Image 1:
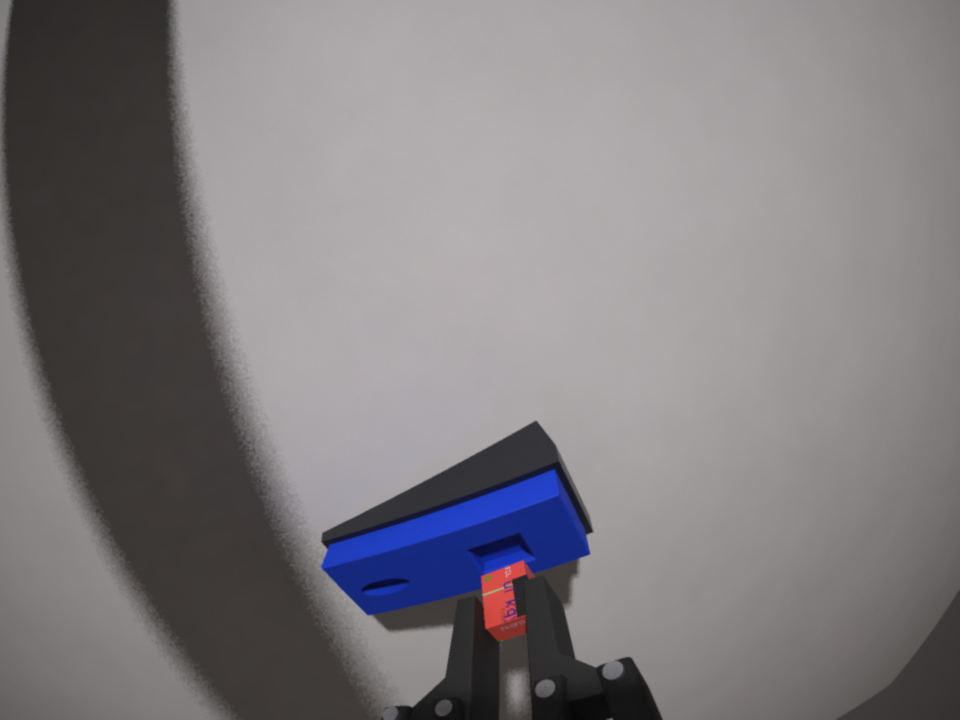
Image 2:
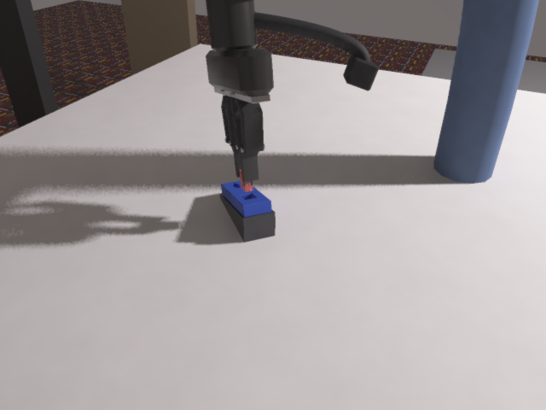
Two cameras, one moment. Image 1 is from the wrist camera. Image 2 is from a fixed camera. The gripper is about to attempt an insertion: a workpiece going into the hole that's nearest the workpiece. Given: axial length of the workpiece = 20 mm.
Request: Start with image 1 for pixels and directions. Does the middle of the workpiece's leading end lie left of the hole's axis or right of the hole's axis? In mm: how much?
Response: Right, 2.2 mm

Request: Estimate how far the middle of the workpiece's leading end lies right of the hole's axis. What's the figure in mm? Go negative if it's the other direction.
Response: +2.2

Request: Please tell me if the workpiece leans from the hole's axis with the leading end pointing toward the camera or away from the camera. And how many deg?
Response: 0°

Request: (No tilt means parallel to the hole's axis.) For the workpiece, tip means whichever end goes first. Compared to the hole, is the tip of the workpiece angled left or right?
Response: Left.

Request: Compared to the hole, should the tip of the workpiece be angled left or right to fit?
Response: Right.

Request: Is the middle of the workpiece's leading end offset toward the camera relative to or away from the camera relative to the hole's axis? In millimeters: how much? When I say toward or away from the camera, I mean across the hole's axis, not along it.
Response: Away, 0.2 mm
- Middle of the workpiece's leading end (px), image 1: [508, 575]
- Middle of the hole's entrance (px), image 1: [500, 555]
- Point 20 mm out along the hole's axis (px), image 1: [501, 603]
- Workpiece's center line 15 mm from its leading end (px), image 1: [513, 613]
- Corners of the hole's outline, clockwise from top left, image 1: [468, 551], [518, 535], [532, 558], [484, 573]
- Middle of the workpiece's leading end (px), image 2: [247, 189]
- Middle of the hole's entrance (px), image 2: [248, 196]
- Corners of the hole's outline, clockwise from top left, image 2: [240, 195], [250, 193], [256, 197], [245, 199]
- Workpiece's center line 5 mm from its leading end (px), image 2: [246, 184]
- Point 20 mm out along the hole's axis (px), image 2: [246, 178]
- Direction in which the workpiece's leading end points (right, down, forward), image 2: [0.07, 0.90, 0.42]
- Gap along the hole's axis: 8.9 mm
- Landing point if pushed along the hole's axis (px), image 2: [247, 196]
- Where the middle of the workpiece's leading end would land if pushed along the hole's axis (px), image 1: [507, 555]

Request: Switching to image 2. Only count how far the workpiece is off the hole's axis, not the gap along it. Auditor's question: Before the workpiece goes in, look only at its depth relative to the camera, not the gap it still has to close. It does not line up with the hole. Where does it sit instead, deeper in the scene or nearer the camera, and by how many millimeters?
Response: Nearer the camera, 2.2 mm

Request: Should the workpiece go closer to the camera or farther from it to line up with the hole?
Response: Farther
